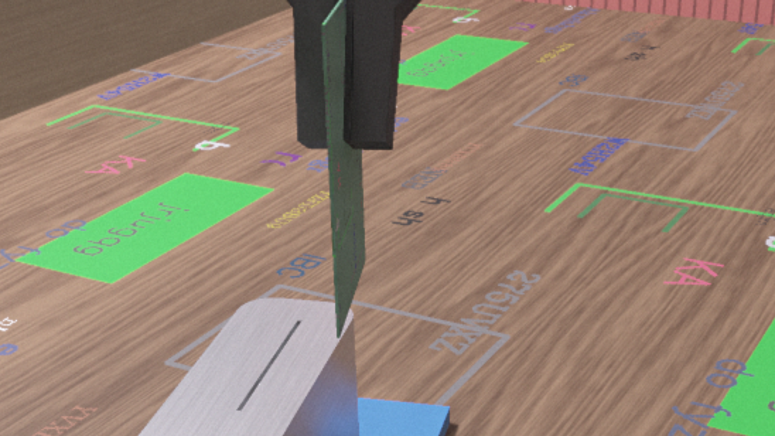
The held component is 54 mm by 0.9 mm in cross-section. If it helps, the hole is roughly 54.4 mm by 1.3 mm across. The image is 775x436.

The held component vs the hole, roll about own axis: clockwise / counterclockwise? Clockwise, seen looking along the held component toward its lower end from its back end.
Counterclockwise

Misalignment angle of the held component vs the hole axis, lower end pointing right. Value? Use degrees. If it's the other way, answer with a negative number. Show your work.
Lower end at [352, 297]
50 mm back along its center line: [345, 134]
If it were straight, that would be at [344, 135]
The difference has a component of 1.2 px right
At about 3.6 px/mm, that's 1.2 / 3.6 = 0.3 mm
Its back end leans asin(0.3 / 50) = 0° that way
Final answer: 0

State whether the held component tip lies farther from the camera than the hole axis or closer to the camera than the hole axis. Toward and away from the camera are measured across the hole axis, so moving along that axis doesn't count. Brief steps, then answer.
Lower end at [352, 297], hole at [271, 362]
Gap along the axis ≈ 9.2 mm
Pushed straight in, it lands at [353, 325]
Its miss has a component of 32.0 px farther from the camera
Scale that way ≈ 1.57 px/mm
Offset = 32.0 / 1.57 = 20.4 mm
Final answer: Farther

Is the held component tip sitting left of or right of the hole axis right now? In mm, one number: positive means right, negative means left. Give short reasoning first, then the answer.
Lower end at [352, 297], hole at [271, 362]
Gap along the axis ≈ 9.2 mm
Pushed straight in, it lands at [353, 325]
Its miss has a component of 84.7 px right
Scale that way ≈ 3.42 px/mm
Offset = 84.7 / 3.42 = 24.8 mm
Final answer: 24.8

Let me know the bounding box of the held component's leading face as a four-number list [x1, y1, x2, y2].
[337, 263, 365, 336]

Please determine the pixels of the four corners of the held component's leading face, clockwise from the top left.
[362, 263], [365, 263], [340, 336], [337, 336]

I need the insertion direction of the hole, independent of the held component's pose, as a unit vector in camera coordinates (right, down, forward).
[0.02, 0.87, 0.49]

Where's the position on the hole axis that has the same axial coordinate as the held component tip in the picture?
[268, 334]

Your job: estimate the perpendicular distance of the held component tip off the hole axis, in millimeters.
32.1

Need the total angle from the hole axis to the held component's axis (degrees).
1
